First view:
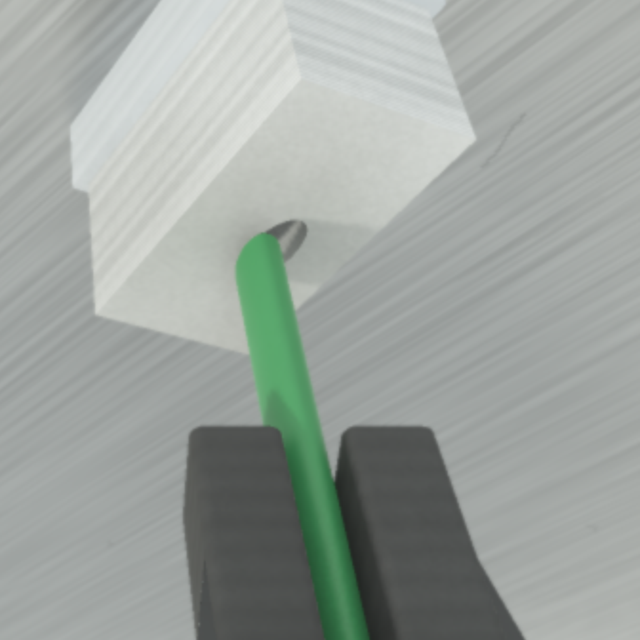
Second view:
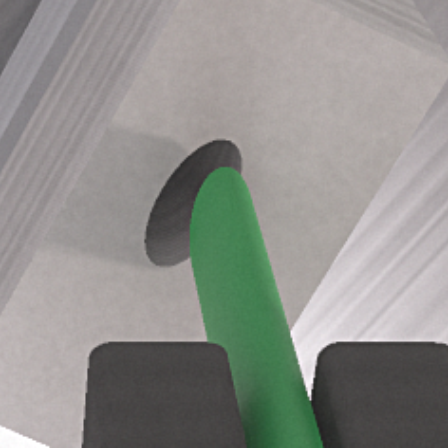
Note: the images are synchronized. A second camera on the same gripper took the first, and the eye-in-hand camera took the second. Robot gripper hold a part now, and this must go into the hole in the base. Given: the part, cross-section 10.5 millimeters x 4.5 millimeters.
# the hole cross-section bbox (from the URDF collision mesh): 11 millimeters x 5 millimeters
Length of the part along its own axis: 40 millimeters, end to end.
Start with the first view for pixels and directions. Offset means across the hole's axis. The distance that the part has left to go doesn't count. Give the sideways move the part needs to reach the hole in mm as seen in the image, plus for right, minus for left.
+1.5 mm

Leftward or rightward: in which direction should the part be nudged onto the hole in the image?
Rightward

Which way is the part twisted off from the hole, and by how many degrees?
Counterclockwise, 26°

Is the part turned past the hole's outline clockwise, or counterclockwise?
counterclockwise

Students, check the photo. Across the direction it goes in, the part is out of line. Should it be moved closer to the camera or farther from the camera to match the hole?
Farther

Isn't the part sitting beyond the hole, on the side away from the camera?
No

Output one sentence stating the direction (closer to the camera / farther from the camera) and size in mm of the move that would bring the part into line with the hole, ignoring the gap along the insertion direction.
Move it 1.4 mm farther from the camera.
